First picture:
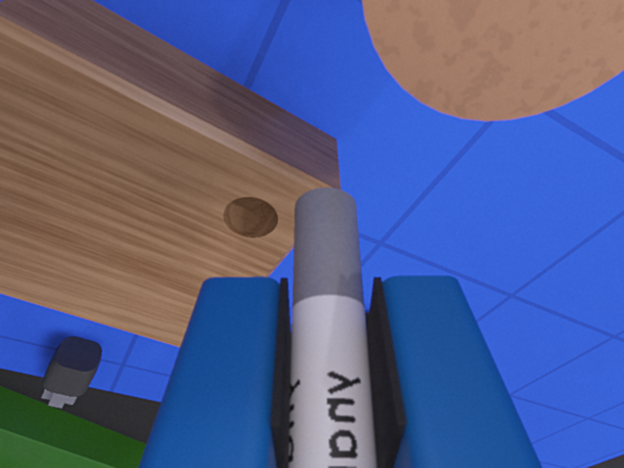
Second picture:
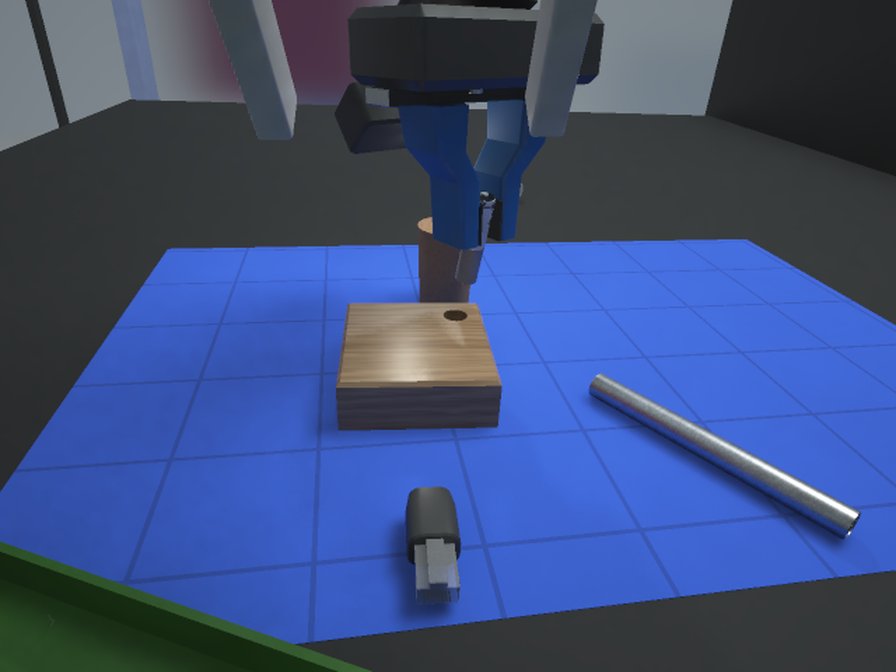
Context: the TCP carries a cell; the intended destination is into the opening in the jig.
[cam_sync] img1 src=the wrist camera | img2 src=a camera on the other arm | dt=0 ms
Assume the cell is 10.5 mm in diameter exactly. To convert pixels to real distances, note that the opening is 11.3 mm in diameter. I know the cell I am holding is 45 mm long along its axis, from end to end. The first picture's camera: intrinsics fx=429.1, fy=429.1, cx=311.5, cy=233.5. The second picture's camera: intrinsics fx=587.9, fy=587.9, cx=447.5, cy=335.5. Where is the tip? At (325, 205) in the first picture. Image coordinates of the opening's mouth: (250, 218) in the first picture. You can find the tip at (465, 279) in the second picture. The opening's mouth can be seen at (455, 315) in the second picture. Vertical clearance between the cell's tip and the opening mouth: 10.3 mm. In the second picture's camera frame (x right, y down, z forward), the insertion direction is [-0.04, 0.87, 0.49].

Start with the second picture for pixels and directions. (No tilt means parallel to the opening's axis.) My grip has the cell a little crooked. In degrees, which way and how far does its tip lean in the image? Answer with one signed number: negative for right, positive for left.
7.6°

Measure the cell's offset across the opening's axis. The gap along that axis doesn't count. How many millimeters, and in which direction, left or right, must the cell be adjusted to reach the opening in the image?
3.8 mm, left

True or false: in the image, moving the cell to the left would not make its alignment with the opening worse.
True

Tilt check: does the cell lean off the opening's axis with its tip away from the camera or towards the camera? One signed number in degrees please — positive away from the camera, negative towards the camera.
9.4

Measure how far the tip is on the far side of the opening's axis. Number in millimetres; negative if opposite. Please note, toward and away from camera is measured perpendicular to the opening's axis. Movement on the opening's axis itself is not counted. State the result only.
18.6
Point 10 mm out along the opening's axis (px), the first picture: (245, 253)
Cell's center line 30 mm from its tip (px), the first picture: (330, 386)
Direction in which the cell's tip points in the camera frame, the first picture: [0.00, -0.82, 0.57]
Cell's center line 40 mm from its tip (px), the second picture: (482, 204)
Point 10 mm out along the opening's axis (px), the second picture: (456, 295)
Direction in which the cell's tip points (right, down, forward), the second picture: [-0.17, 0.77, 0.62]
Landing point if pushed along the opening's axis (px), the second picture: (464, 298)
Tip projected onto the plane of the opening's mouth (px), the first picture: (324, 170)

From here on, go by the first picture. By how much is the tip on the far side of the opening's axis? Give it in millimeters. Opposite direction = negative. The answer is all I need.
-13.1

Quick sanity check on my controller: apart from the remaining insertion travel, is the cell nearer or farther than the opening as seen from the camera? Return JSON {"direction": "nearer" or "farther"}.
{"direction": "nearer"}
